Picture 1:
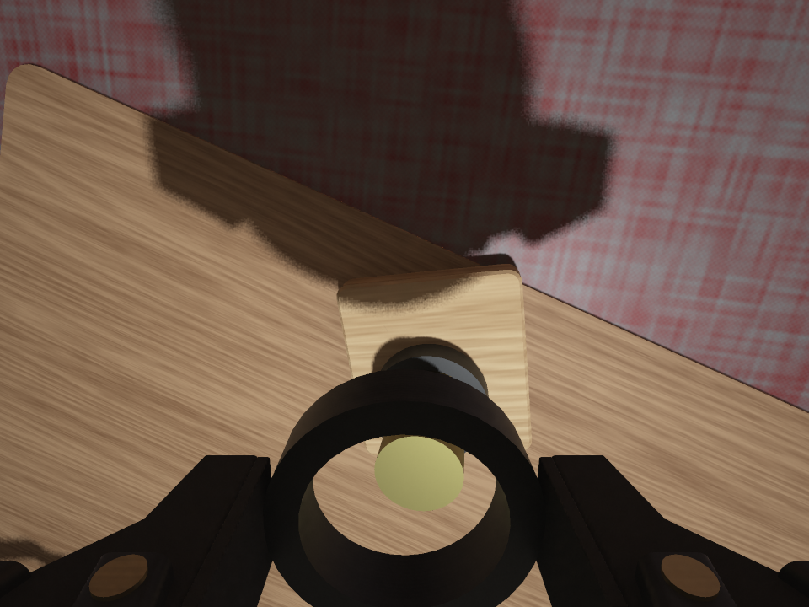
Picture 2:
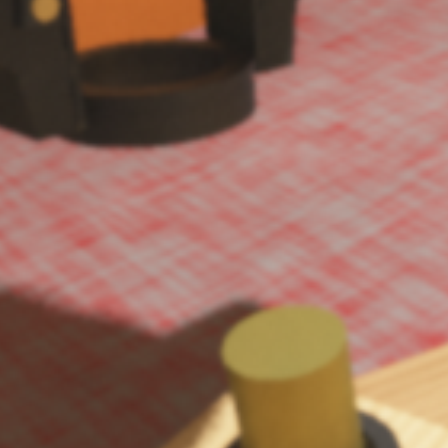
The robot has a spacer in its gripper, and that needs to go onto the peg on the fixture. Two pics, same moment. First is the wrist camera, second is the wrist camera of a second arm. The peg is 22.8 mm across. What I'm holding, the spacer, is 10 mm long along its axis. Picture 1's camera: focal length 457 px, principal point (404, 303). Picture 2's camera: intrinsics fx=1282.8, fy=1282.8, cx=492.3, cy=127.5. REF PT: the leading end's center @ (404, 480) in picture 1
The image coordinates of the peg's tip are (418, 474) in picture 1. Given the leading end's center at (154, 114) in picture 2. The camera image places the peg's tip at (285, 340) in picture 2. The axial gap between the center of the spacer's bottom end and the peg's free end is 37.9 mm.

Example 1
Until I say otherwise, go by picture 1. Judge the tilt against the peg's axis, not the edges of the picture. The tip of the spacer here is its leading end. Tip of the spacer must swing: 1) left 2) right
2
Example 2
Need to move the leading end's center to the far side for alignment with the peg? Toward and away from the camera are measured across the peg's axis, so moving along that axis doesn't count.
Yes
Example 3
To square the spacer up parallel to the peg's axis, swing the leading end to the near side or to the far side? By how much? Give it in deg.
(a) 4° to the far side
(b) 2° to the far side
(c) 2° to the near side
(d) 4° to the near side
d
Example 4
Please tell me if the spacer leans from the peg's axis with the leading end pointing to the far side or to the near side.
Far side
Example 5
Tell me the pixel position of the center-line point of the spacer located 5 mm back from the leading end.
(404, 503)
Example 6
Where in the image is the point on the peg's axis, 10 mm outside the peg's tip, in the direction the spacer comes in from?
(413, 503)
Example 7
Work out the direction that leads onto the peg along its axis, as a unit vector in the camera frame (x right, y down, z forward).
[0.14, -0.32, 0.94]
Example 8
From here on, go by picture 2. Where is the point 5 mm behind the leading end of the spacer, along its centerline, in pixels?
(151, 89)
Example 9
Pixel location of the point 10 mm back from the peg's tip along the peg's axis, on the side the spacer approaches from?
(277, 295)
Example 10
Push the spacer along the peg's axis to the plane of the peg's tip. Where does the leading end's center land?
(189, 285)
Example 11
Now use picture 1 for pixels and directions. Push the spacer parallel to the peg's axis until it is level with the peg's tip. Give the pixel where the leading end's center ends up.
(426, 368)
